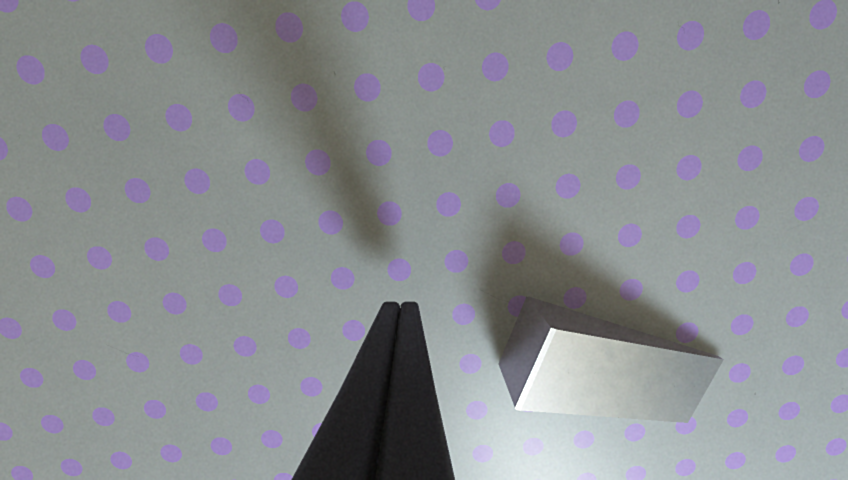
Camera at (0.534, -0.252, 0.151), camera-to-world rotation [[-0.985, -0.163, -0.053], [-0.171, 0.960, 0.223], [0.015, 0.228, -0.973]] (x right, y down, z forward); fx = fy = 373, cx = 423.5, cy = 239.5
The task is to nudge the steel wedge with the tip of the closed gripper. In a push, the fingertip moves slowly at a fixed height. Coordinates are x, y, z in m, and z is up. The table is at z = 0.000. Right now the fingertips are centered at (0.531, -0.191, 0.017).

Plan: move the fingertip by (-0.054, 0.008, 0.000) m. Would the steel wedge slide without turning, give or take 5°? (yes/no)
yes

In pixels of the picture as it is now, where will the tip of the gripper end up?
(531, 354)

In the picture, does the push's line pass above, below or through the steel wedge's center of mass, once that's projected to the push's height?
Through it
